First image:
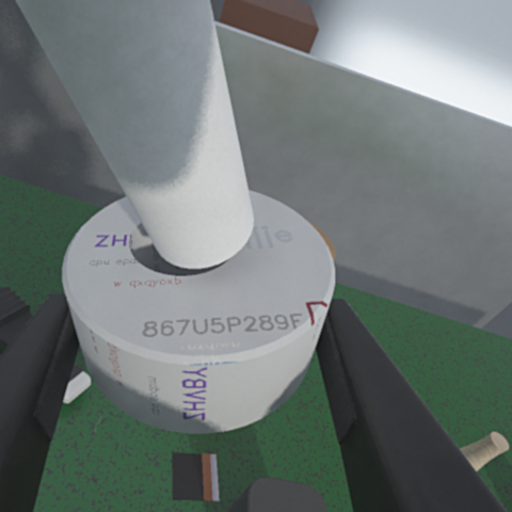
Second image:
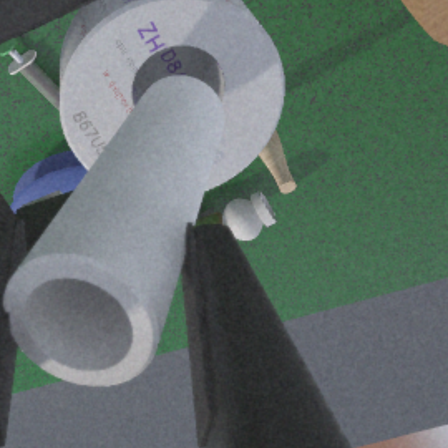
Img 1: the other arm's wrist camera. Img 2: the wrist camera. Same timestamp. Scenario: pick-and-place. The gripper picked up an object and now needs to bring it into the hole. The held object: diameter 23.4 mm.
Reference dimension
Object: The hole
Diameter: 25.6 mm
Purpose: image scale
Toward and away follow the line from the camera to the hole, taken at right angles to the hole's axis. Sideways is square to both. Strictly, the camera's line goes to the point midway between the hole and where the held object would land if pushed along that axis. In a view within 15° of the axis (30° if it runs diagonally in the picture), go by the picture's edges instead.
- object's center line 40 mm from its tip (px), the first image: (138, 54)
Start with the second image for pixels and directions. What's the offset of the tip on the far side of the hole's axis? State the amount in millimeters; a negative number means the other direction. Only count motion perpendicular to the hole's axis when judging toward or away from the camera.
4.7
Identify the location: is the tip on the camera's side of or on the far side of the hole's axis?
far side
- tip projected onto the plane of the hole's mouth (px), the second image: (177, 107)
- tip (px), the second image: (180, 117)
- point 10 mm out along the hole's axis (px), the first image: (182, 204)
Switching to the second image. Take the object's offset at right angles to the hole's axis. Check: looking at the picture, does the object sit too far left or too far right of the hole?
Too far left
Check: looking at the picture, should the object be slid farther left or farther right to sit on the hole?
Farther right
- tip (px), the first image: (202, 224)
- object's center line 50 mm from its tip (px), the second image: (138, 203)
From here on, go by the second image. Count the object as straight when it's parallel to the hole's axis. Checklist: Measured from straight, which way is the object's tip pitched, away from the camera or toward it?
The tip is pitched 14° away from the camera.
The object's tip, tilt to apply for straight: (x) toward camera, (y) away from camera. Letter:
x
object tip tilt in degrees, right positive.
15
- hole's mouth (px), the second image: (178, 90)
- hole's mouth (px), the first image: (182, 239)
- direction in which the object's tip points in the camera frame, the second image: [0.25, -0.43, 0.87]
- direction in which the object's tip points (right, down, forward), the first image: [0.22, 0.56, 0.80]
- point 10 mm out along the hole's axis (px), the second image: (184, 107)
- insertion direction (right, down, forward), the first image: [-0.03, 0.76, 0.65]
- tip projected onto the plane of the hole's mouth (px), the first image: (201, 246)
